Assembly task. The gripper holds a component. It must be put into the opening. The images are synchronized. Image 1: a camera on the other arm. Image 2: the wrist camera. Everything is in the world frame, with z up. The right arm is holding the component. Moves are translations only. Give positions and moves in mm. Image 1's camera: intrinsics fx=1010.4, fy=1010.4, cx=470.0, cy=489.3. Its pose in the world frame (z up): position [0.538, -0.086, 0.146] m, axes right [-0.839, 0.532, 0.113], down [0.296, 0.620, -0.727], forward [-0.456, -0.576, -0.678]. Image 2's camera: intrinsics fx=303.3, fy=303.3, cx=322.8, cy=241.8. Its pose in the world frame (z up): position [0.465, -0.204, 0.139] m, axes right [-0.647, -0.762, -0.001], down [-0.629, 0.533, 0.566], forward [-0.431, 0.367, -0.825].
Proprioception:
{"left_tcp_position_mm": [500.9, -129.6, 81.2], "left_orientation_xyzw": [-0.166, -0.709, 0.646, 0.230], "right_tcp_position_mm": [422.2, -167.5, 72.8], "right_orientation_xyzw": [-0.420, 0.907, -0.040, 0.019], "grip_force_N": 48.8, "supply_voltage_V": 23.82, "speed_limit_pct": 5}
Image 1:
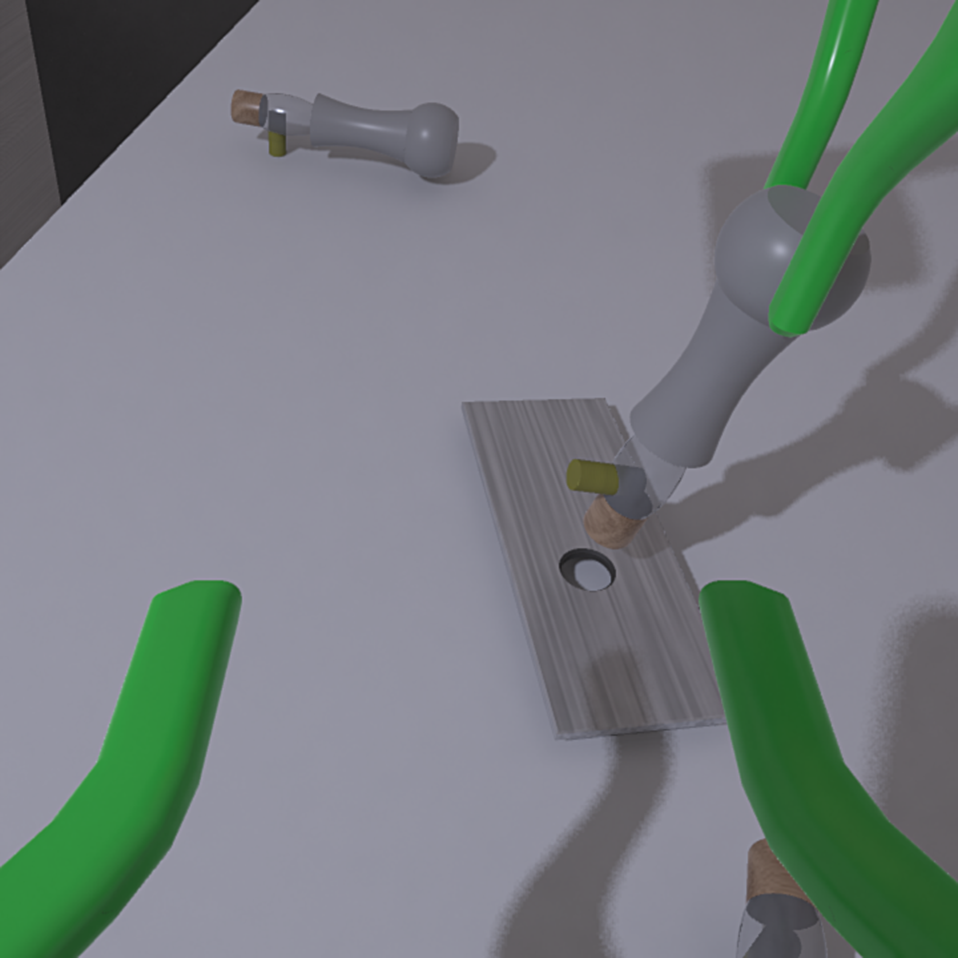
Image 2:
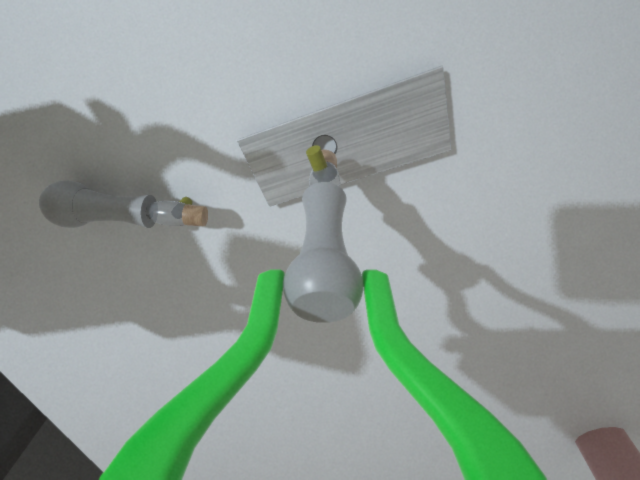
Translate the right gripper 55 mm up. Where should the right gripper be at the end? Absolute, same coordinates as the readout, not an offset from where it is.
[422.2, -167.5, 127.8]
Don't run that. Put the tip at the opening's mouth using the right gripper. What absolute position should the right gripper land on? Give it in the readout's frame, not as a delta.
[423.3, -168.4, 61.4]
